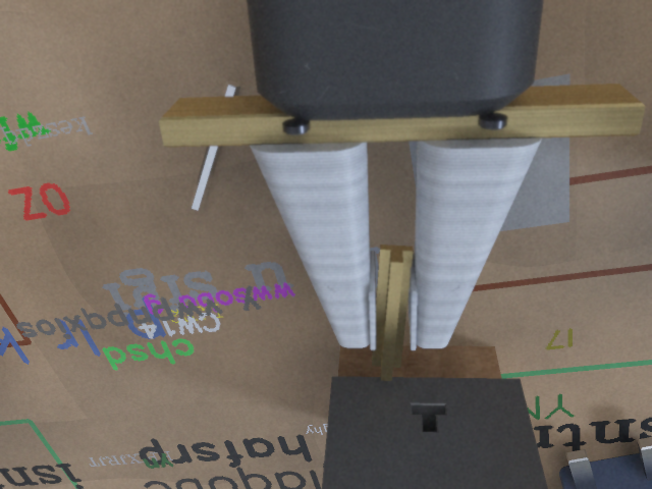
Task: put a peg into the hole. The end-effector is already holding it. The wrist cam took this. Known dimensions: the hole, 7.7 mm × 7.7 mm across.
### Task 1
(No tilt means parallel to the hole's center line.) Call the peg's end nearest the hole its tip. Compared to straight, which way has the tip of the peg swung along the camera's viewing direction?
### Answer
Toward the camera
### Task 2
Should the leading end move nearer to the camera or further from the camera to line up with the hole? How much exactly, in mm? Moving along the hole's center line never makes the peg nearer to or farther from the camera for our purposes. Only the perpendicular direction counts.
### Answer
nearer, 11.5 mm
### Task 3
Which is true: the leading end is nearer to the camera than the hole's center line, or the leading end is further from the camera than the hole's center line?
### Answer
further
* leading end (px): (386,370)
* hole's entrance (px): (429,417)
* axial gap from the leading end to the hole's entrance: 2.6 mm
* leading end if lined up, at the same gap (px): (429,409)
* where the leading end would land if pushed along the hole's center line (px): (386,378)
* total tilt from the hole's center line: 6°
